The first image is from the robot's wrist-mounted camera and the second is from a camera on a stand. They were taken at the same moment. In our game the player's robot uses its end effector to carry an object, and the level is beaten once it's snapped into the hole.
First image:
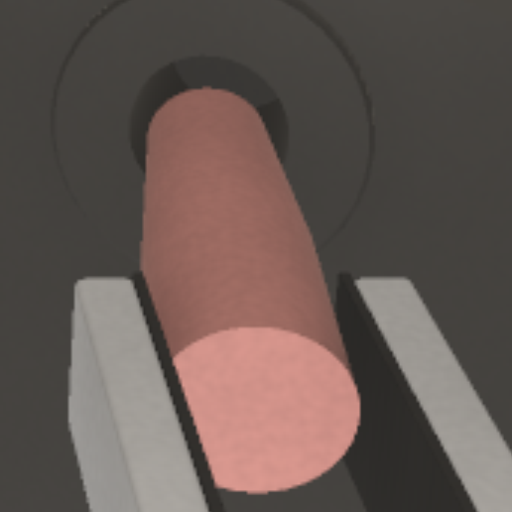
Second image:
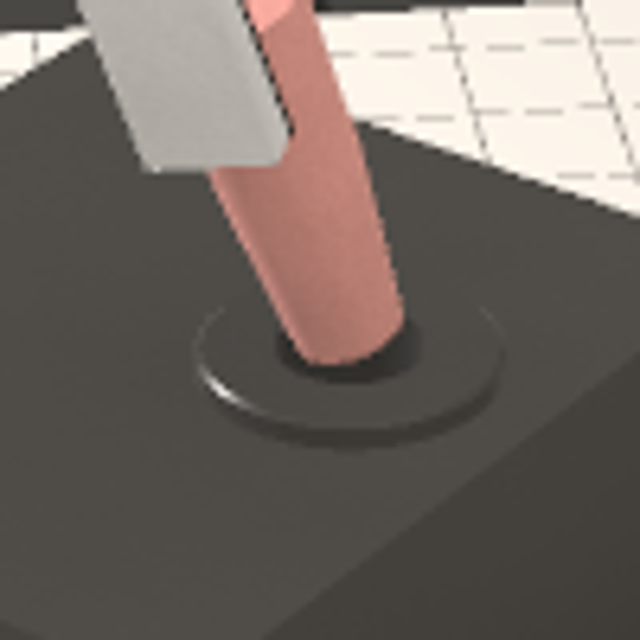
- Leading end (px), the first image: [206, 138]
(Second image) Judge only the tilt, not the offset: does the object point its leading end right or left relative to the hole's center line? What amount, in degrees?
17° right
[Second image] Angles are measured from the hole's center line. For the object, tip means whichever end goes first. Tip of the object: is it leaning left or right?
Right.
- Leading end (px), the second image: [349, 327]
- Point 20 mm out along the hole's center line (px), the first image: [185, 202]
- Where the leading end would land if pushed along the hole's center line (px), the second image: [349, 344]
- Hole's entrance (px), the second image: [350, 344]
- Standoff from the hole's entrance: 1.6 mm
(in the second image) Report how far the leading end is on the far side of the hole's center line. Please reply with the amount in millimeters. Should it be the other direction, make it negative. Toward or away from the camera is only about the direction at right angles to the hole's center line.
0.0
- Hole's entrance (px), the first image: [208, 132]
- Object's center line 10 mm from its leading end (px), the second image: [313, 234]
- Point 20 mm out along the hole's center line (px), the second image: [352, 132]
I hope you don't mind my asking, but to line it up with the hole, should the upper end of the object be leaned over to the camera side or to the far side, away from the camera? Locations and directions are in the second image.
Far side
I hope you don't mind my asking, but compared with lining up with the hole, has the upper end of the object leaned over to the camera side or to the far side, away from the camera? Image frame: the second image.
Camera side
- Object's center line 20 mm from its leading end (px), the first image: [232, 283]
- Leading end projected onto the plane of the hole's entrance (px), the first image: [207, 133]
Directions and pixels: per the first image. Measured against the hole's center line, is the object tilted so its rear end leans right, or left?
Right
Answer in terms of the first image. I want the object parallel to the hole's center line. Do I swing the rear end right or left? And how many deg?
14° left
